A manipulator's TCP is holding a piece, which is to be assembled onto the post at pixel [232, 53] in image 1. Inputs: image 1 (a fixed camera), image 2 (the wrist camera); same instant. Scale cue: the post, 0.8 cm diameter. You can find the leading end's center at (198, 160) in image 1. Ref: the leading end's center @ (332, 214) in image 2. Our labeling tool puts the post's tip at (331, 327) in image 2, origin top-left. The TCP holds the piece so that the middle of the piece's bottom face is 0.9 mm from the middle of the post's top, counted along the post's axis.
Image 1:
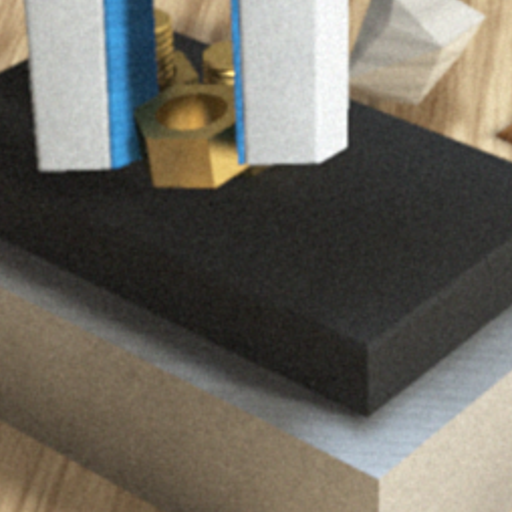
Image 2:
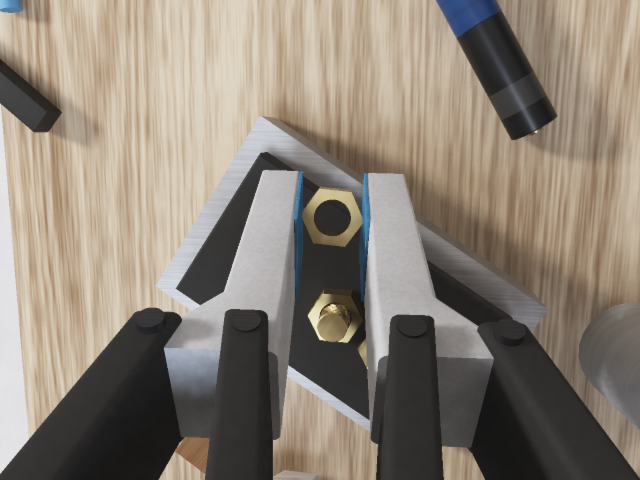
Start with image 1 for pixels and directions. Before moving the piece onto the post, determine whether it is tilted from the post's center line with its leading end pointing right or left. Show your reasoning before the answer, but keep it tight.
Leading end at (198, 160)
10 mm back along its center line: (187, 87)
If it were straight, that would be at (196, 87)
The difference has a component of 8.9 px left
At about 8.56 px/mm, that's 8.9 / 8.56 = 1.0 mm
Its tail end leans asin(1.0 / 10) = 6° that way, so its leading end points right
=> right

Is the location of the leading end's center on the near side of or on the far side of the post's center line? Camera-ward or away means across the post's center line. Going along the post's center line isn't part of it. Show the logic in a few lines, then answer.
Image 1: leading end at (198, 160), post at (232, 53)
Image 2: leading end at (332, 214), post at (331, 327)
Let g be the gap along the axis, d the offset away from image 1's camera, and s the offset to the right in image 1
s ≈ -4.6 mm
In image 1 it looks -12.6 mm out along the axis: 0.88 g + 0.47 d = -12.6
In image 2 it looks -25.7 mm out along the axis: 0.33 g + 0.84 d + 0.43 s = -25.7
Solving: g = 1.0 mm, d = -28.6 mm
=> near side

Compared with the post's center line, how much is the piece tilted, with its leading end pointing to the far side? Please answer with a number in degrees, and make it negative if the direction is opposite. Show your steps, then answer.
Leading end at (198, 160)
10 mm back along its center line: (187, 87)
If it were straight, that would be at (196, 87)
The difference has a component of 0.3 px to the far side
At about 4.12 px/mm, that's 0.3 / 4.12 = 0.1 mm
Its tail end leans asin(0.1 / 10) = 1° that way, so its leading end points to the near side
=> -1
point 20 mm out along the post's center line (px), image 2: (322, 356)
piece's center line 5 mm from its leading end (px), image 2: (332, 216)
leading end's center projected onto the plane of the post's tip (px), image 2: (332, 213)
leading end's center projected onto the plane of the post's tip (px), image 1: (199, 166)
